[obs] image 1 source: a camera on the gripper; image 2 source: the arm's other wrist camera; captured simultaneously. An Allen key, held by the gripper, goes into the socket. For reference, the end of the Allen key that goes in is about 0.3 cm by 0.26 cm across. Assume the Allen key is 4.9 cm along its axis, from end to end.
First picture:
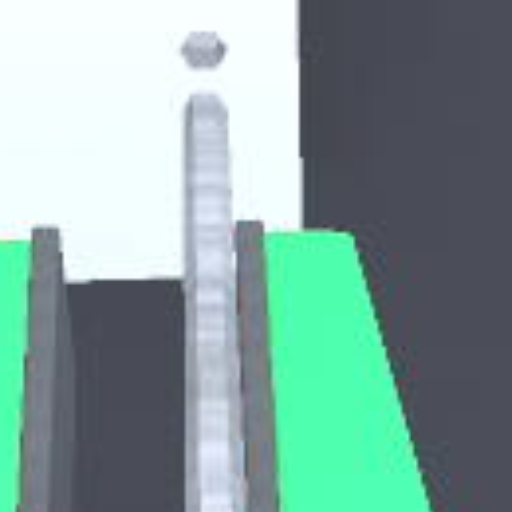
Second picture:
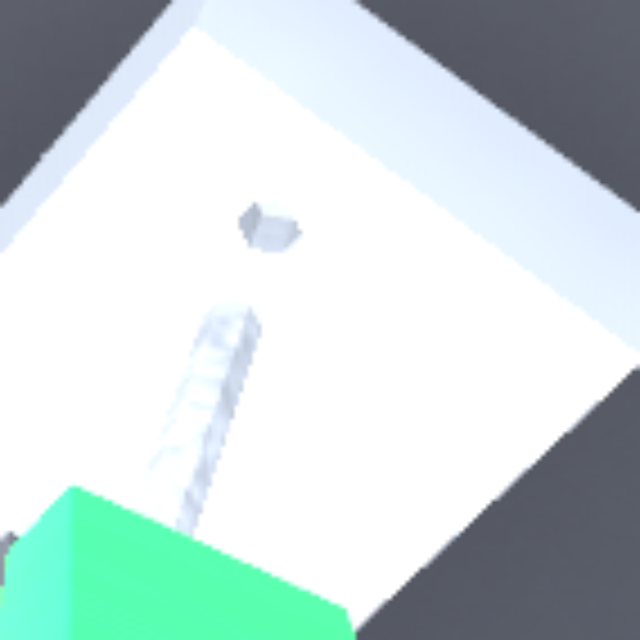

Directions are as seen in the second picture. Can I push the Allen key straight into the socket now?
Yes. It's lined up and straight, so guide it straight in.

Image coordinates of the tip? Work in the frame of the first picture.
[205, 108]

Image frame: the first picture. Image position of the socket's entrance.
[203, 50]

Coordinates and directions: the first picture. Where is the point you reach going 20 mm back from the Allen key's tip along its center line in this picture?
[209, 264]

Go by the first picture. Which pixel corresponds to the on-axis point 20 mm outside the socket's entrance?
[207, 189]

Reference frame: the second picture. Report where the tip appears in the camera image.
[233, 321]

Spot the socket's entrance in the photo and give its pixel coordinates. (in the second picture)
[269, 227]

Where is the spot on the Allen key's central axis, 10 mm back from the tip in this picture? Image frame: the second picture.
[192, 437]

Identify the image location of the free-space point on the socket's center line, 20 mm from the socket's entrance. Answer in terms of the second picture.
[192, 448]

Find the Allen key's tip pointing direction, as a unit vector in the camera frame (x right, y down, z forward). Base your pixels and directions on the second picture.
[0.24, -0.52, 0.82]

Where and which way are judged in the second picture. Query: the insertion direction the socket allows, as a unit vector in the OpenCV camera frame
[0.24, -0.52, 0.82]

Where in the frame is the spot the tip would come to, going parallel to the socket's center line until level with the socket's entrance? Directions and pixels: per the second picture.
[267, 225]

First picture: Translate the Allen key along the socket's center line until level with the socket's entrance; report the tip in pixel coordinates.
[203, 48]
